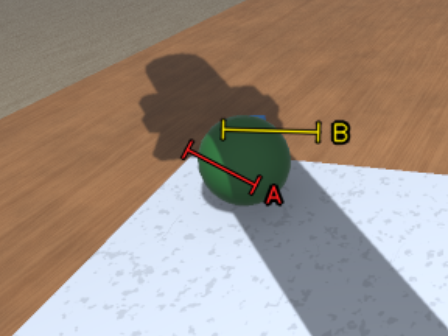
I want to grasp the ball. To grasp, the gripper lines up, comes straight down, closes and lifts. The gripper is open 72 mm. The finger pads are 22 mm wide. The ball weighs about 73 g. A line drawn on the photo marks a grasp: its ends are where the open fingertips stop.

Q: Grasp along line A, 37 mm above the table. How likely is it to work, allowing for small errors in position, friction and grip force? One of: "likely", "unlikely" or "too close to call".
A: likely
